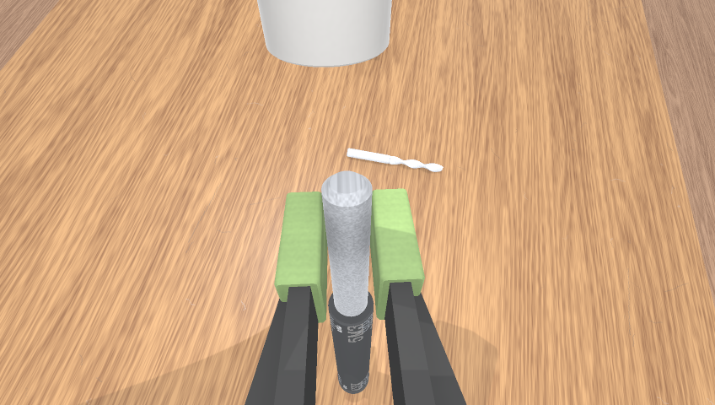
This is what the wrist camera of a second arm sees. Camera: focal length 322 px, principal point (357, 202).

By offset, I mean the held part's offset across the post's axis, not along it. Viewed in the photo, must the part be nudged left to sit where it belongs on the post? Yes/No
No
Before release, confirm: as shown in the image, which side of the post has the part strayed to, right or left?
Left
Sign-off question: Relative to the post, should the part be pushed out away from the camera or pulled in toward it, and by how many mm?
In toward the camera, 1.4 mm
